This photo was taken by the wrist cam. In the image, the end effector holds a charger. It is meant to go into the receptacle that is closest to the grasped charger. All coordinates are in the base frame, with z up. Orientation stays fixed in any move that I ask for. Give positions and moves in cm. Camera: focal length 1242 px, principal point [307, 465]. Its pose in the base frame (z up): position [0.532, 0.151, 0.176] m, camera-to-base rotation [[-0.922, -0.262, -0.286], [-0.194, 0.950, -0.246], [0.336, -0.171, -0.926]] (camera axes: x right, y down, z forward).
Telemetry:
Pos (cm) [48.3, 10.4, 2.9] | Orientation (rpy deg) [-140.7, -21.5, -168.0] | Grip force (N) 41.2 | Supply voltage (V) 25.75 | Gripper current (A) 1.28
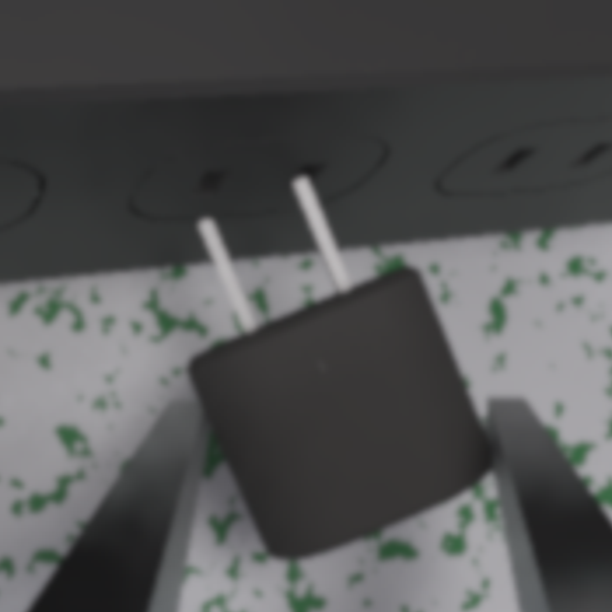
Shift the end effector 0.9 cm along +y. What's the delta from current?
[0.0, 0.9, 0.0]
